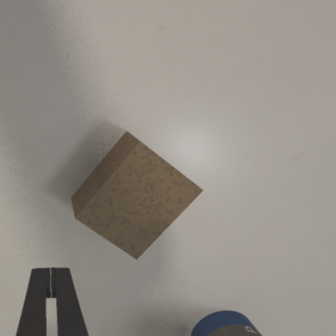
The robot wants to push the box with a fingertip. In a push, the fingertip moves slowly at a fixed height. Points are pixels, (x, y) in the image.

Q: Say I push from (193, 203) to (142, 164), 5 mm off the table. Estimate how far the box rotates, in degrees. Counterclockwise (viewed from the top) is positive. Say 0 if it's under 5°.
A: 39

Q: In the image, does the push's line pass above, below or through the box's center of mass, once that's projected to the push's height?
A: Above it

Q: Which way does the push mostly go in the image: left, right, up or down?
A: left
